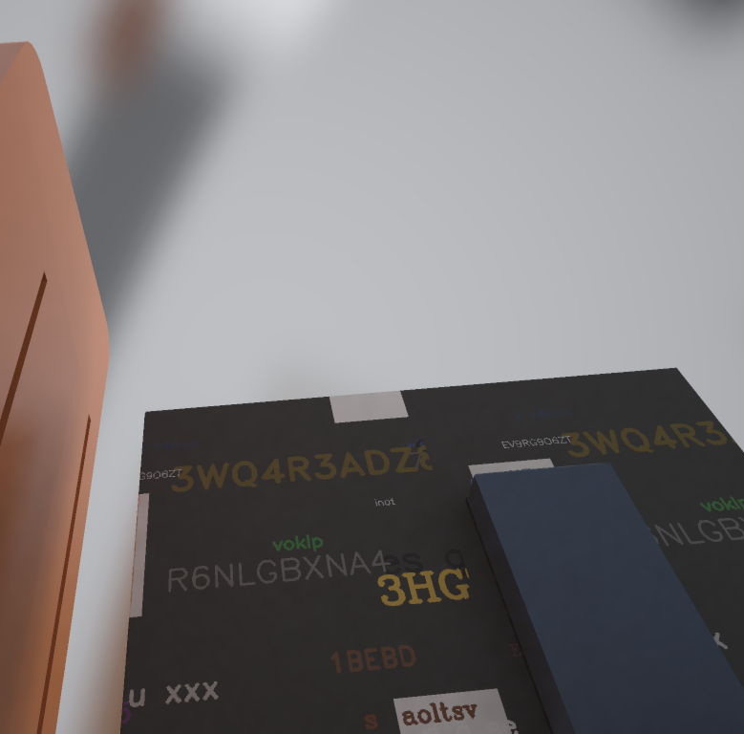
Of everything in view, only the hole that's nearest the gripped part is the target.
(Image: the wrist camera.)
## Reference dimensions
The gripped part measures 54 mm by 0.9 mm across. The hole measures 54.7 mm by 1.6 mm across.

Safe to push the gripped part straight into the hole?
Yes. It's lined up and straight, so push it straight in.
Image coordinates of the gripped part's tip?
(133, 566)
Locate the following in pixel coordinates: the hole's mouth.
(64, 572)
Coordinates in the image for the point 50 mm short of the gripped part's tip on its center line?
(518, 531)
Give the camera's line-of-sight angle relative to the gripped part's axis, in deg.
80 degrees
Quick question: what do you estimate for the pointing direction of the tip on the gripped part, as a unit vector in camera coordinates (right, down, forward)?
[-1.00, 0.08, -0.04]
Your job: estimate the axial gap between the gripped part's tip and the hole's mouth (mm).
8.7 mm
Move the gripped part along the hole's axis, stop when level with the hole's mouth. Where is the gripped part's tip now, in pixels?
(64, 572)
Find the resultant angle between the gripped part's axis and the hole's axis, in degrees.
0 degrees
